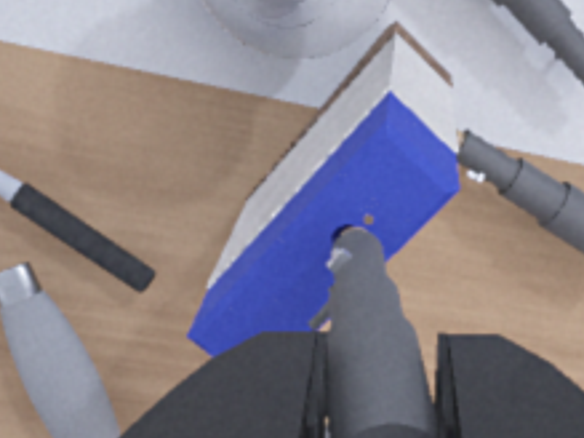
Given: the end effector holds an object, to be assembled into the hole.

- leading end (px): (355, 241)
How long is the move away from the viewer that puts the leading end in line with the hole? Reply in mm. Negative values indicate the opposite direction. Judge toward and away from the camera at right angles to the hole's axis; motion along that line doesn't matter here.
0.8
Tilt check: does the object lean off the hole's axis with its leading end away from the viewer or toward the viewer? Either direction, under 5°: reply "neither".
neither
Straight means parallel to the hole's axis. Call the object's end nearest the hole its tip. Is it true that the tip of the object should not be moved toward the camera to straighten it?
Yes
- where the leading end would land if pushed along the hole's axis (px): (355, 238)
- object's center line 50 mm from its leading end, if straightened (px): (337, 356)
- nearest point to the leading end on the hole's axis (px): (347, 243)
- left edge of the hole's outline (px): (330, 238)
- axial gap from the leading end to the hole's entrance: 1.3 mm
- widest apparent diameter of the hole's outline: 35 px
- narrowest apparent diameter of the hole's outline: 33 px
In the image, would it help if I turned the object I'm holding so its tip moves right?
Yes
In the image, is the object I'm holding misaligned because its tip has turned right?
No
